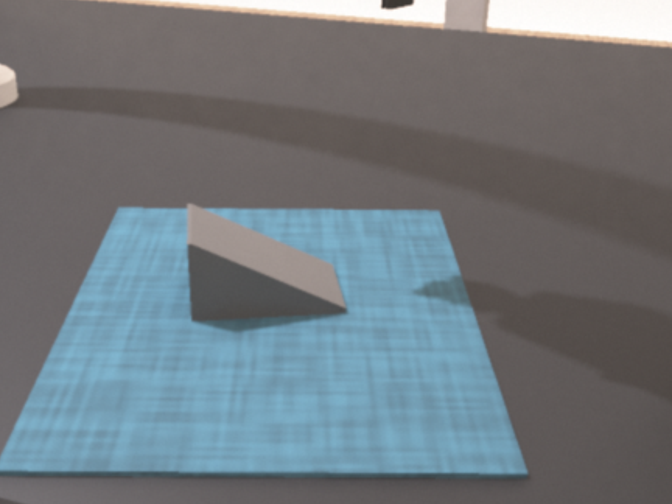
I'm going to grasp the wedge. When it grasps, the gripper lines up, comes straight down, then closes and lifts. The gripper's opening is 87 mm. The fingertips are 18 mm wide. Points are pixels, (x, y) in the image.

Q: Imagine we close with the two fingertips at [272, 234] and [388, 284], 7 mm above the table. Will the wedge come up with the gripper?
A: No.
